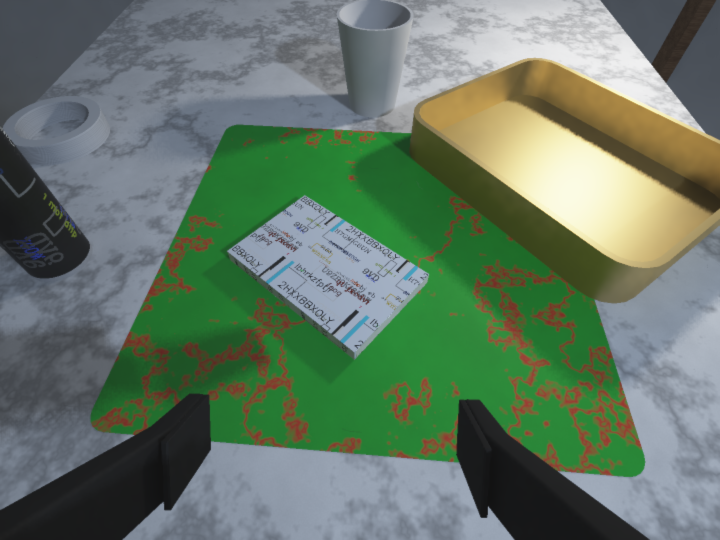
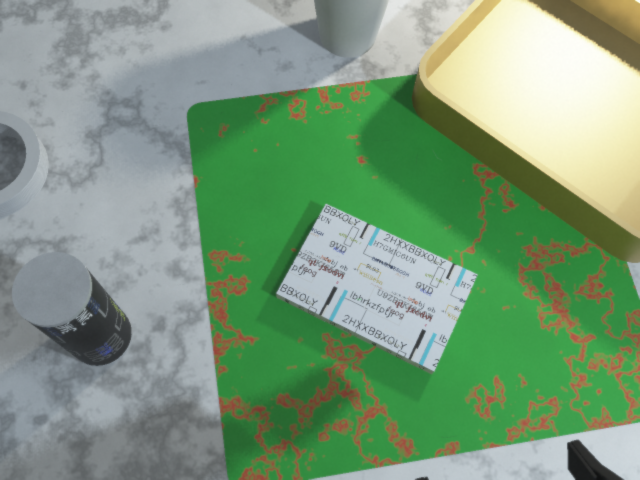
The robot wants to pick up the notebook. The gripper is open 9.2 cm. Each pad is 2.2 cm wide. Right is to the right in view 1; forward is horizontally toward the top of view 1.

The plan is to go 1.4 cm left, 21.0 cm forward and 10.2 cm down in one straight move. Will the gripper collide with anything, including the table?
No.
